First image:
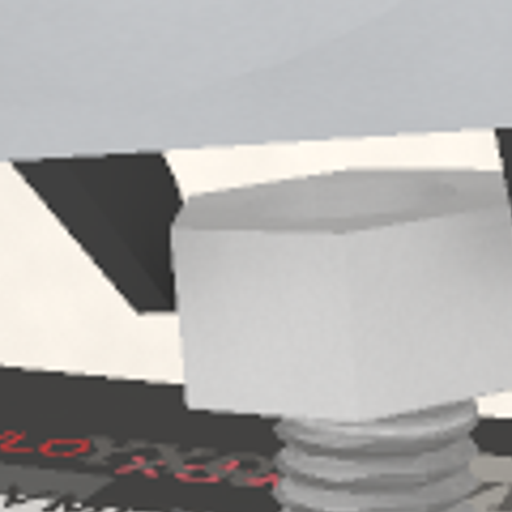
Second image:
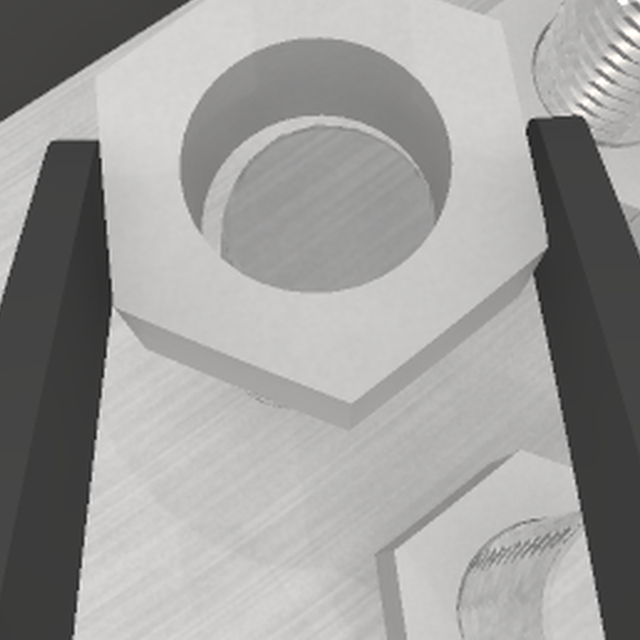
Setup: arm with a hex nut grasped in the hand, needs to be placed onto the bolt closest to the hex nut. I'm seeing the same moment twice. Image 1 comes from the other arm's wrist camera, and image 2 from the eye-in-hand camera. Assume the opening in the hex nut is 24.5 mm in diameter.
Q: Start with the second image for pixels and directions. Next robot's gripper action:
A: Swing the hex nut's tail end 5.4 degrees right, pivoting on its bottom. Shift the hex nut 1.4 mm right and 1.3 mm away from the camera. Then push it straight on.
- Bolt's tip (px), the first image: (377, 395)
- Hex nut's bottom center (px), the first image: (362, 373)
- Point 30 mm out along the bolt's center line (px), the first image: (384, 136)
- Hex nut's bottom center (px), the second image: (318, 223)
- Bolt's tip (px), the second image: (332, 224)
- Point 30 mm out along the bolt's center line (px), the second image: (366, 126)
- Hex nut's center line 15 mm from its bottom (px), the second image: (316, 179)
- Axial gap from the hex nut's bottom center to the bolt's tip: 2.7 mm
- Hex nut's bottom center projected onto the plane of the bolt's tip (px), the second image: (316, 230)
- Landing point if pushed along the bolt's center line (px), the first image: (361, 396)
